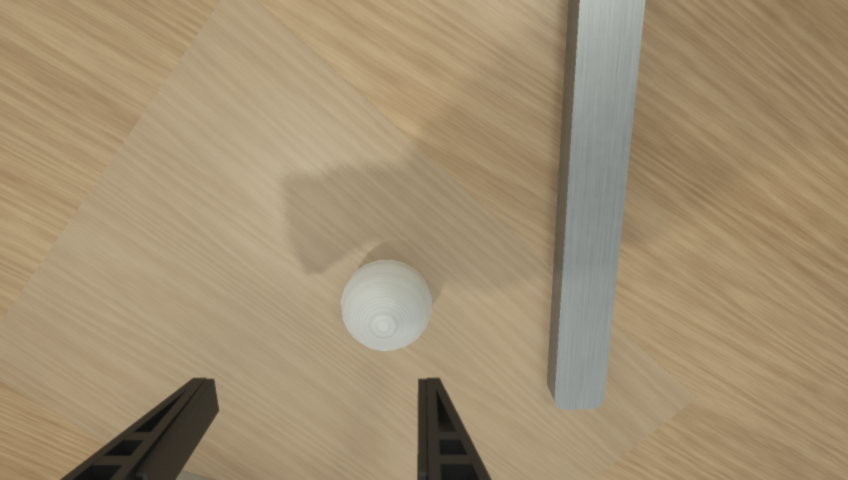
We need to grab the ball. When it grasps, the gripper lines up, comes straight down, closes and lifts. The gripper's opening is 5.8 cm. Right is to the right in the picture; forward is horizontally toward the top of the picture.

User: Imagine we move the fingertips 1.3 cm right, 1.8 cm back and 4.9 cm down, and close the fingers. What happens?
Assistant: It slips out as the fingers close.
